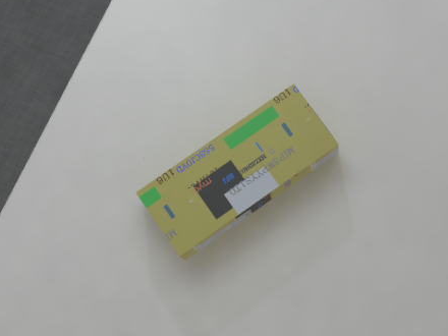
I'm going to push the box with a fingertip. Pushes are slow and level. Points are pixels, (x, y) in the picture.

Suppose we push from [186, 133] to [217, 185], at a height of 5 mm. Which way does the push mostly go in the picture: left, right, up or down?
down

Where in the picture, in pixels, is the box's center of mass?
[239, 171]

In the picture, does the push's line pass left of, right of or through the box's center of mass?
Left of it

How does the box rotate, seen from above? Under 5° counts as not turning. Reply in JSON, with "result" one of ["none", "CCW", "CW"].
{"result": "CCW"}
